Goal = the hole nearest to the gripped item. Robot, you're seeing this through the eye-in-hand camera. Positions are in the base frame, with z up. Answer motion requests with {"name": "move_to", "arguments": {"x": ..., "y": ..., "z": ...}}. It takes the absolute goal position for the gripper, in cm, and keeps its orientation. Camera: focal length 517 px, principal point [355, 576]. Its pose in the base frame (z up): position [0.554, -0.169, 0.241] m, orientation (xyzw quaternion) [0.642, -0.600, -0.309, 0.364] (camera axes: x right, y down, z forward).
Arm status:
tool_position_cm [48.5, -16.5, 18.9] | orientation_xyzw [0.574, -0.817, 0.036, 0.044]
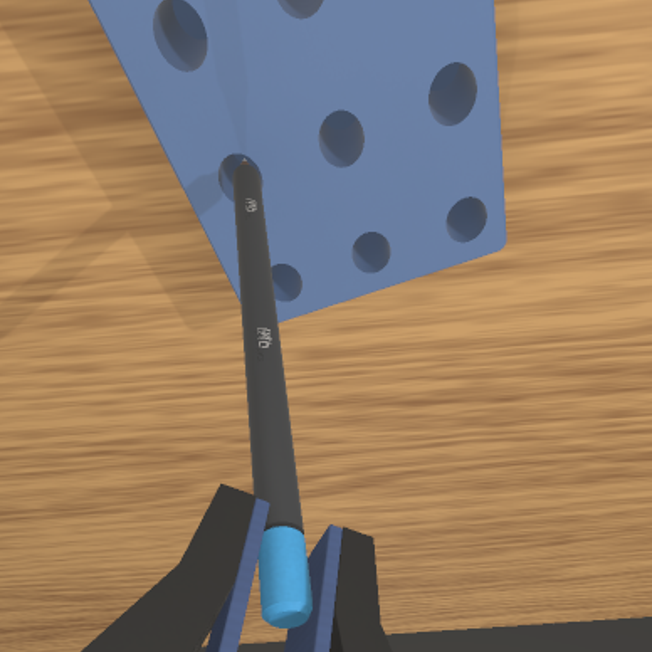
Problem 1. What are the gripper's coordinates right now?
[48.5, -16.5, 18.9]

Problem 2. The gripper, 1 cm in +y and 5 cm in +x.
{"name": "move_to", "arguments": {"x": 53.5, "y": -15.5, "z": 18.9}}
